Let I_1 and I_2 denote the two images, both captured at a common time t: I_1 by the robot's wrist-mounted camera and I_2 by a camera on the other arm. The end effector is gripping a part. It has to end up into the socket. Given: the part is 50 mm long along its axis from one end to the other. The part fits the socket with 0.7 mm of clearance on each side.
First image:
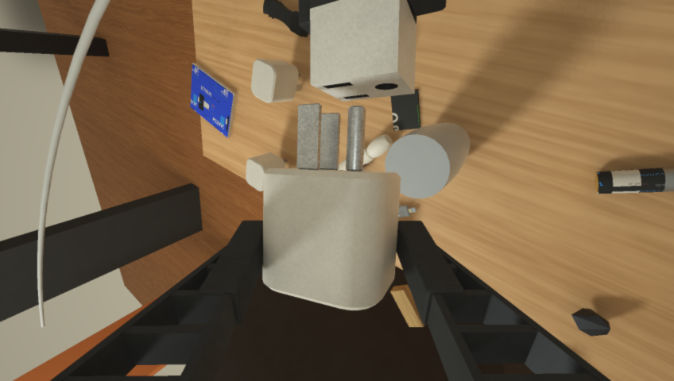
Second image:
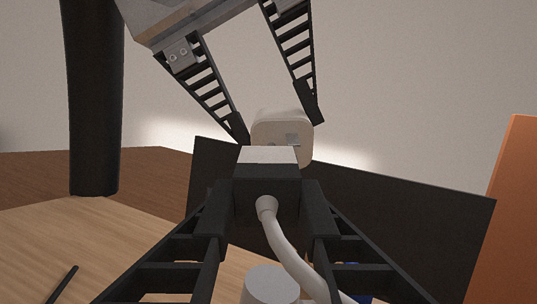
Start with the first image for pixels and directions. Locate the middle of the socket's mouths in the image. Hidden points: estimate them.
x=365, y=89
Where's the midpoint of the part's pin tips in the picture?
x=337, y=108
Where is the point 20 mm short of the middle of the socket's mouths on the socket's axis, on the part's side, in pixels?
x=364, y=163
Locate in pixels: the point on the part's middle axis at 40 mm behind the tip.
x=332, y=247
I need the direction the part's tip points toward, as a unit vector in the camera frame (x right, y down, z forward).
[0.04, -0.99, -0.11]
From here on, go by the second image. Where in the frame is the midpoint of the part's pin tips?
x=282, y=158
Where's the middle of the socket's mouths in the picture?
x=267, y=166
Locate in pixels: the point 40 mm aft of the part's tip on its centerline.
x=281, y=133
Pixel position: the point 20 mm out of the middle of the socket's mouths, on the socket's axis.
x=267, y=150
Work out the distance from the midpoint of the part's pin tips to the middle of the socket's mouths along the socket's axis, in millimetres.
4.6 mm
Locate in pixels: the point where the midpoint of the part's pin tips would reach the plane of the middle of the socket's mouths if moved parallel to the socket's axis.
x=283, y=162
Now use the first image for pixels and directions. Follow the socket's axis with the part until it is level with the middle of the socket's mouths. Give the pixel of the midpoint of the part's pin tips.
x=337, y=90
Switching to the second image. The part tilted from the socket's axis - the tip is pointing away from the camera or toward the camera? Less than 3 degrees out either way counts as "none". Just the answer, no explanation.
none
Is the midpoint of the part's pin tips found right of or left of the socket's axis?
Right
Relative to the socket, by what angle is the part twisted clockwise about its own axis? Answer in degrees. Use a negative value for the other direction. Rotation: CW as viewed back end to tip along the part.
2
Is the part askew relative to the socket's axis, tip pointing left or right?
Left
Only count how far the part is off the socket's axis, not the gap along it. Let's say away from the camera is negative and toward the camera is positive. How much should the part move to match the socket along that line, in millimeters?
-1.3 mm
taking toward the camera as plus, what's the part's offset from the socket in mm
+1.3 mm
